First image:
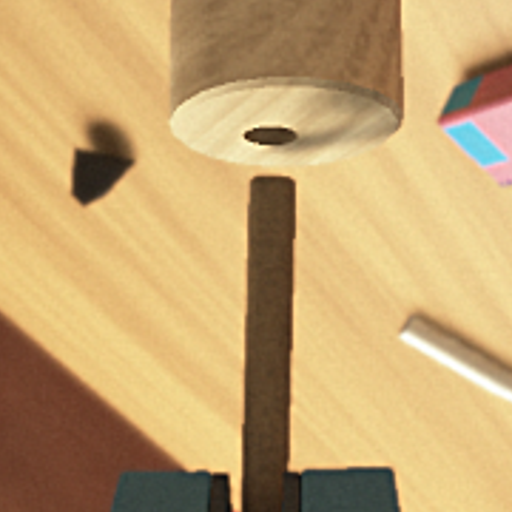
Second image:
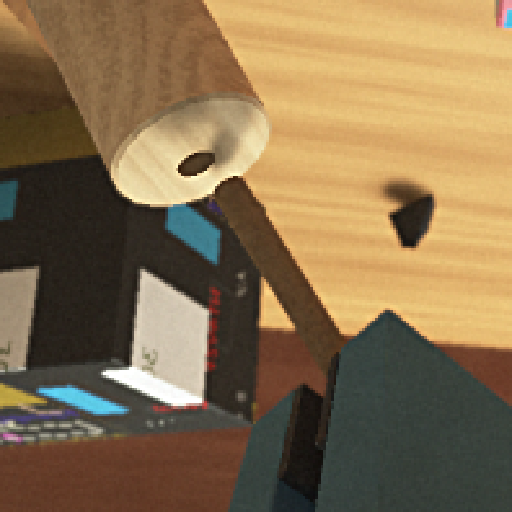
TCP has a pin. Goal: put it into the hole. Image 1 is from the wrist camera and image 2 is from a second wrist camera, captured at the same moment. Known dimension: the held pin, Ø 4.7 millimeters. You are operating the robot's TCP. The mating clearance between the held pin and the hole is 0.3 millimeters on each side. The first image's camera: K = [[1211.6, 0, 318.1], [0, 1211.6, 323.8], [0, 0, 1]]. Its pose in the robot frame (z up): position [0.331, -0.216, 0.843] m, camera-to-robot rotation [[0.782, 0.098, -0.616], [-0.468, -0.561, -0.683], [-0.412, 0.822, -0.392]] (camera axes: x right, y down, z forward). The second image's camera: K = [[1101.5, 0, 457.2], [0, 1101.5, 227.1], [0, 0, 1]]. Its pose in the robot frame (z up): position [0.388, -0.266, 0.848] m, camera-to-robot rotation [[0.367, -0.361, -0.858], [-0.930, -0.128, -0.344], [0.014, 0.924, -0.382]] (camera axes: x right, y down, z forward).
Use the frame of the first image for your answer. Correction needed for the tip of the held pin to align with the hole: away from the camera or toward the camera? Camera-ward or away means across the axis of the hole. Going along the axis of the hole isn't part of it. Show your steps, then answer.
The first image: tip at (272, 177), hole at (270, 136)
The second image: tip at (226, 184), hole at (196, 163)
Let g be the gap along the axis, d the offset away from the first image's camera, and s the offset to the right in the first image
s ≈ 0.2 mm
In the first image it looks 4.0 mm out along the axis: 0.94 g + 0.34 d = 4.0
In the second image it looks 2.2 mm across the axis (right is positive): 0.52 d + 0.86 s = 2.2
Solving: g = 2.8 mm, d = 3.9 mm
Final answer: Toward
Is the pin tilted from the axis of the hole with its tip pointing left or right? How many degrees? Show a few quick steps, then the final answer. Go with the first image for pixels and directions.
Tip at (272, 177)
30 mm back along its center line: (264, 482)
If it were straight, that would be at (275, 484)
The difference has a component of 10.6 px left
At about 10.43 px/mm, that's 10.6 / 10.43 = 1.0 mm
Its back end leans asin(1.0 / 30) = 2° that way, so its tip points right
Final answer: 2° right
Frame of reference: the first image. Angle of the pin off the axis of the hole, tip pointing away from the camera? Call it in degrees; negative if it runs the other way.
-11
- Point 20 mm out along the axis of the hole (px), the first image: (272, 341)
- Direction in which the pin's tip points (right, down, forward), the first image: [0.03, -1.00, 0.01]
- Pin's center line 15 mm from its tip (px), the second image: (284, 276)
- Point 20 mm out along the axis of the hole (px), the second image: (260, 285)
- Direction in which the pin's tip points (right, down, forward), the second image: [-0.55, -0.81, 0.21]
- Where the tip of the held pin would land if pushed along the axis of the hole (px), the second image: (217, 168)
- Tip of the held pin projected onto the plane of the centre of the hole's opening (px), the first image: (272, 150)
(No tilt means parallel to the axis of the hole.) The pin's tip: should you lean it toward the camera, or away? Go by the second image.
away
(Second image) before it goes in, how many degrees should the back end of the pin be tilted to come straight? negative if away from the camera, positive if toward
+10°
